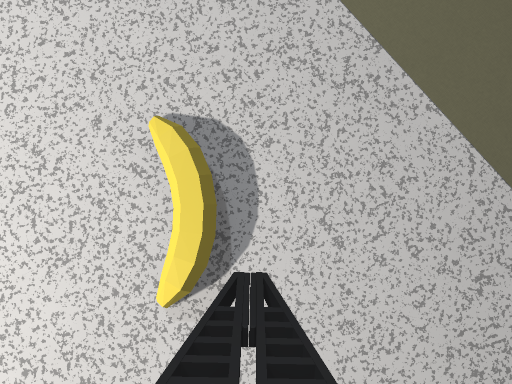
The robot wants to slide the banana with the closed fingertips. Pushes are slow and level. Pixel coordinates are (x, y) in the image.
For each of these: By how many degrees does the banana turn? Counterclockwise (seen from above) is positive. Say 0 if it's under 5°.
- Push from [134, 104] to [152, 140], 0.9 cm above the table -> 0
